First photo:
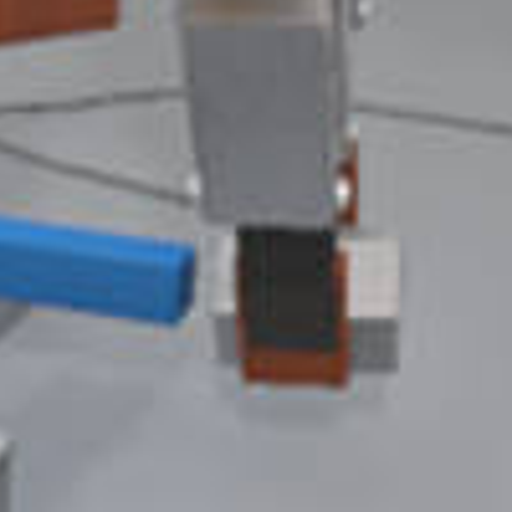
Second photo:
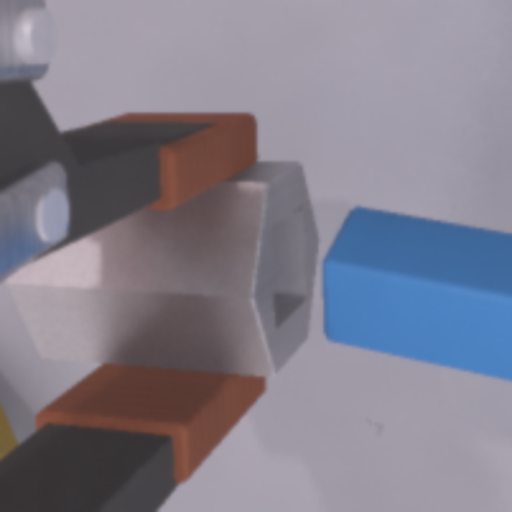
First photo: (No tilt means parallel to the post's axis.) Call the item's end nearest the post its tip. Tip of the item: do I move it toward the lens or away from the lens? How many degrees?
Away from the lens, 4.2°
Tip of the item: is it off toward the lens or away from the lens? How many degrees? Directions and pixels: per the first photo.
Toward the lens, 4.2°
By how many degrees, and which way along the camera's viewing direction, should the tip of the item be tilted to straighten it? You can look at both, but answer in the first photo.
4.2° away from the camera
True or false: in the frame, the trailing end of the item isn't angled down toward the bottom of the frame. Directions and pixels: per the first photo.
True
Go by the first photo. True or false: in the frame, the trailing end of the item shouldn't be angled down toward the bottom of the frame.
False
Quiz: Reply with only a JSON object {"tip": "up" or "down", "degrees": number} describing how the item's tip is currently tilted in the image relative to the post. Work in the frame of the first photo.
{"tip": "down", "degrees": 6.7}
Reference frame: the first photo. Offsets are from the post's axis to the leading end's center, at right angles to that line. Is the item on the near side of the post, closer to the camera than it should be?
No
